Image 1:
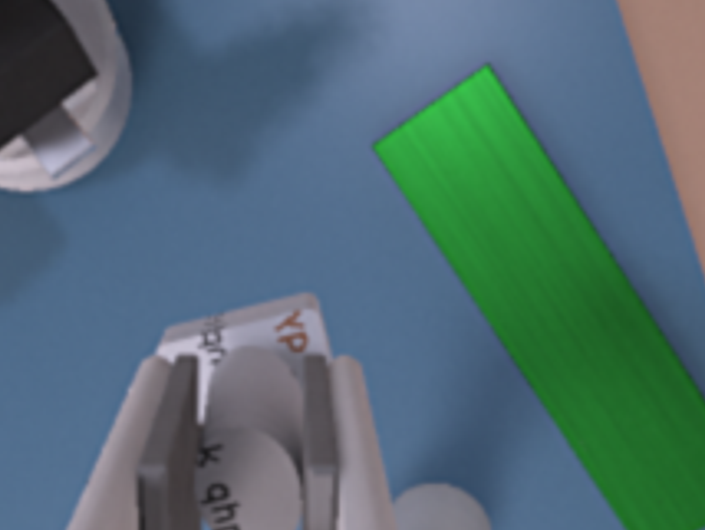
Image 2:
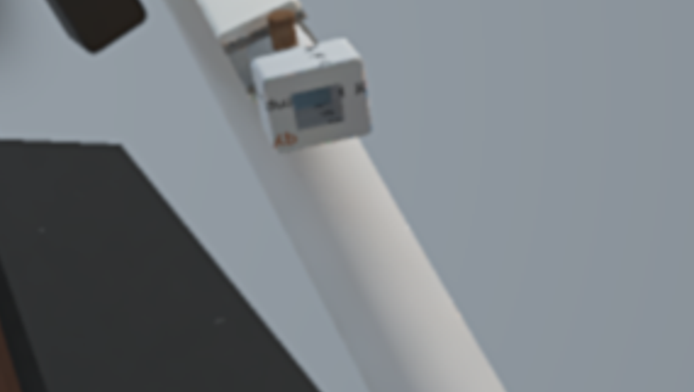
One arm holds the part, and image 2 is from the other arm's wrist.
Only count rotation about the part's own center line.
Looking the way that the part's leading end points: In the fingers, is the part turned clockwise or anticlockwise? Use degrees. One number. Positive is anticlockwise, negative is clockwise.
14

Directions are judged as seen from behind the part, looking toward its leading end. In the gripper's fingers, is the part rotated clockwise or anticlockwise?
Anticlockwise

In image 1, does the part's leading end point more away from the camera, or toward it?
Away
